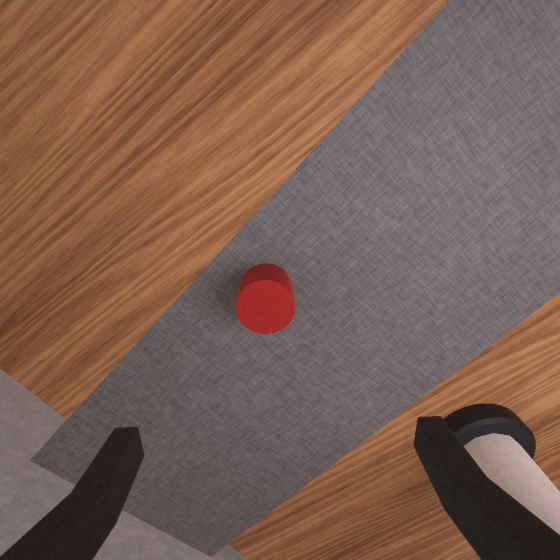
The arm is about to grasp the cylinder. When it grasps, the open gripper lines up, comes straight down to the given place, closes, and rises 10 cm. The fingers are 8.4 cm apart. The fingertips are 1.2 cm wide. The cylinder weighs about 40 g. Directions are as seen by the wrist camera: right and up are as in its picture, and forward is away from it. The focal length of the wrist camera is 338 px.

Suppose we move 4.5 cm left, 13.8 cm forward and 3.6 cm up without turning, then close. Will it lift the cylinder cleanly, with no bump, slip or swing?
No
